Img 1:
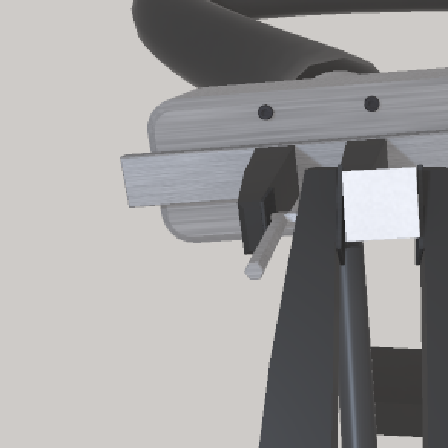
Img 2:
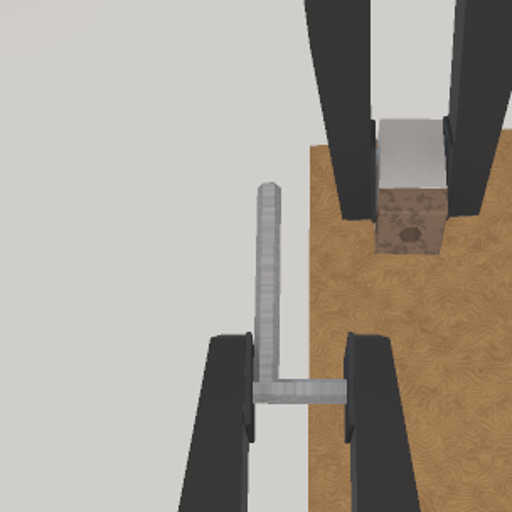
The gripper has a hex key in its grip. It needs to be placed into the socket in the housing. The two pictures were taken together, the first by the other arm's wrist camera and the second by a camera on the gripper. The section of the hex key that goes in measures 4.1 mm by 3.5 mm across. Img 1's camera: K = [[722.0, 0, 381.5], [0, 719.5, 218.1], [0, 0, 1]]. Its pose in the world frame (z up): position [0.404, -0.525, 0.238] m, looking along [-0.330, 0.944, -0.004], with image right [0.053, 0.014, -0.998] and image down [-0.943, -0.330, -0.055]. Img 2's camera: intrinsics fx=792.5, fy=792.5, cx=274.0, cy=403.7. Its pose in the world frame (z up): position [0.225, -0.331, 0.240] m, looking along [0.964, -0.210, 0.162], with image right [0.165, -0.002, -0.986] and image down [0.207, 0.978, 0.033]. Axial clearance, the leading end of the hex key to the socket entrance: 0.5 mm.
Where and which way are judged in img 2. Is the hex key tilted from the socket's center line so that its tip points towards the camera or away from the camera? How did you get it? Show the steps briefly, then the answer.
Tip at (269, 187)
30 mm back along its center line: (266, 354)
If it were straight, that would be at (255, 331)
The difference has a component of 28.2 px away from the camera
At about 3.68 px/mm, that's 28.2 / 3.68 = 7.7 mm
Its tail end leans asin(7.7 / 30) = 15° that way, so its tip points towards the camera
Answer: Towards

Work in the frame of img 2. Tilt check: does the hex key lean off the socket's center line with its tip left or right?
Left

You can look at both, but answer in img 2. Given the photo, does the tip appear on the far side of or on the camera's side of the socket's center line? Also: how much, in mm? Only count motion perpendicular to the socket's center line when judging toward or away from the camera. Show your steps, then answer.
Tip at (269, 187), socket at (410, 234)
Gap along the axis ≈ 0.5 mm
Pushed straight in, it lands at (269, 184)
Its miss has a component of 47.7 px towards the camera
Scale that way ≈ 4.06 px/mm
Offset = 47.7 / 4.06 = 11.7 mm
Answer: Camera's side, 11.7 mm

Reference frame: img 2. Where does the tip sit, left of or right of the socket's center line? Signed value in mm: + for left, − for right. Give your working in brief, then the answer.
Tip at (269, 187), socket at (410, 234)
Gap along the axis ≈ 0.5 mm
Pushed straight in, it lands at (269, 184)
Its miss has a component of 142.2 px left
Scale that way ≈ 5.71 px/mm
Offset = 142.2 / 5.71 = 24.9 mm
Answer: 24.9
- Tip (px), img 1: (254, 271)
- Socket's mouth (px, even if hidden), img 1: (378, 204)
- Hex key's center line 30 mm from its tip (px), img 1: (277, 227)
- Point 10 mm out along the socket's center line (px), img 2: (411, 278)
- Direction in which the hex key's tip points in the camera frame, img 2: [0.01, -0.96, 0.26]
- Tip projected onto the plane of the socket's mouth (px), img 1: (253, 271)

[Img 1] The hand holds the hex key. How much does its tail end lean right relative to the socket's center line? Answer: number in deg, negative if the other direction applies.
2
